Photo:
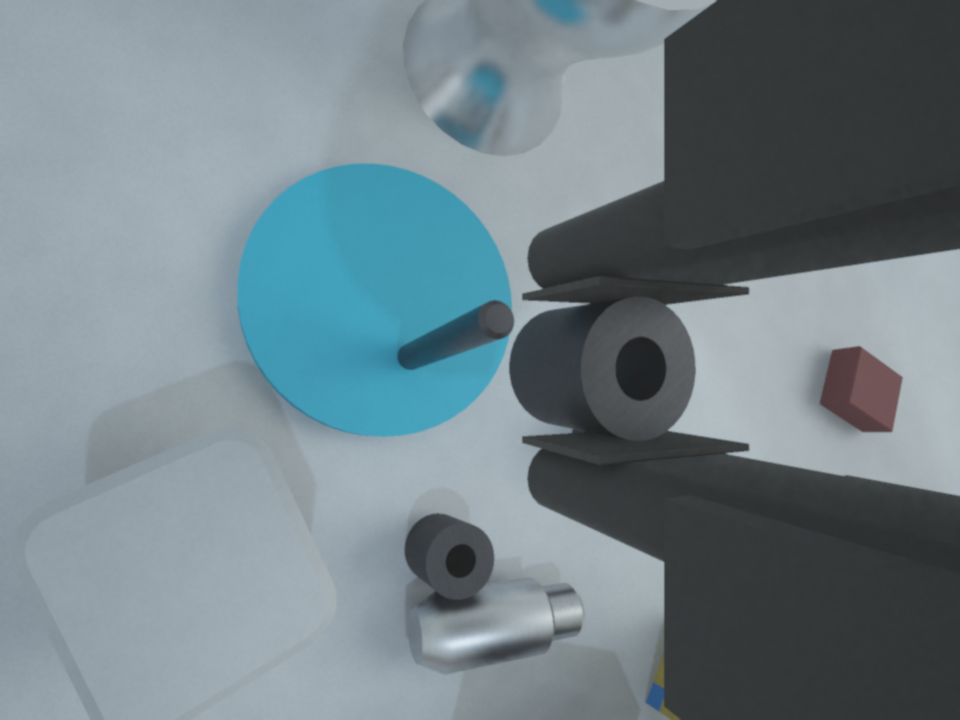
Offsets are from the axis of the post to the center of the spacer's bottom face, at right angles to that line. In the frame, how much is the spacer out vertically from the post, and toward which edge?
12 mm, toward the bottom edge
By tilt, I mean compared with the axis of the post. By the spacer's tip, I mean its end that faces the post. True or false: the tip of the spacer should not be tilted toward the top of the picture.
True
